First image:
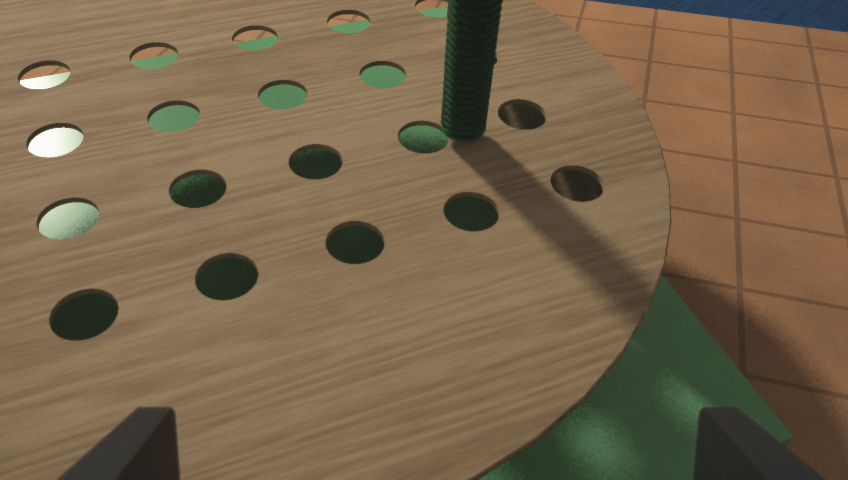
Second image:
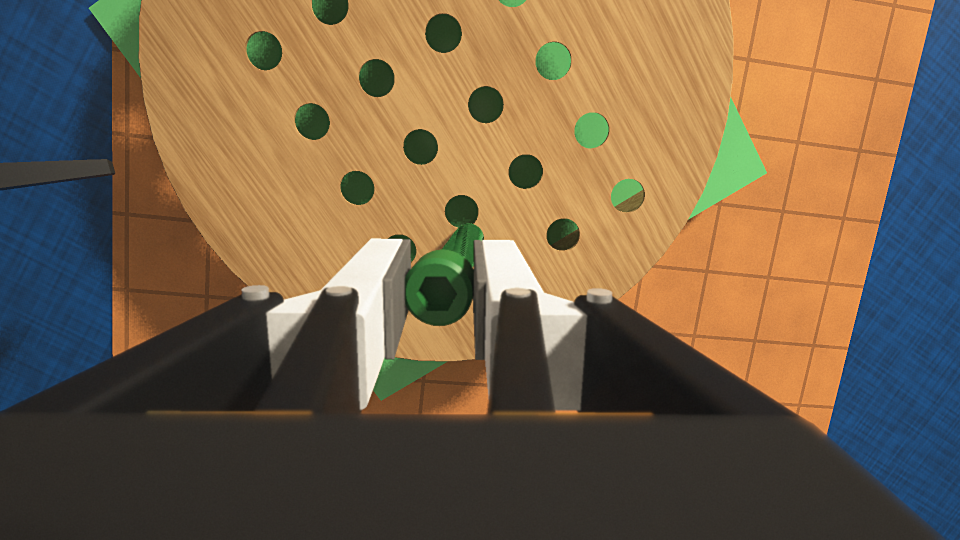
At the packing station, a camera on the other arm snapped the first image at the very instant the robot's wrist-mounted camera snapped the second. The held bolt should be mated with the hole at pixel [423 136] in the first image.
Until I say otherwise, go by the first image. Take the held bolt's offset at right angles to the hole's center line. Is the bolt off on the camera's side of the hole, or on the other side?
the other side
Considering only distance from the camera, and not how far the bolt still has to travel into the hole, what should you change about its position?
Move it closer to the camera
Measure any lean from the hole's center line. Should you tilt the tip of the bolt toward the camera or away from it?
toward
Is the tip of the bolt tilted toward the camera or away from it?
away
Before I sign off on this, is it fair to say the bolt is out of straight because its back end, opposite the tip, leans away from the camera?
No
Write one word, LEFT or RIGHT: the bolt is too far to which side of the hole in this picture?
RIGHT
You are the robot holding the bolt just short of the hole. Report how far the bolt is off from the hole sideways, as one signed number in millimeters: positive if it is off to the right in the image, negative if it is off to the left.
+9.9 mm
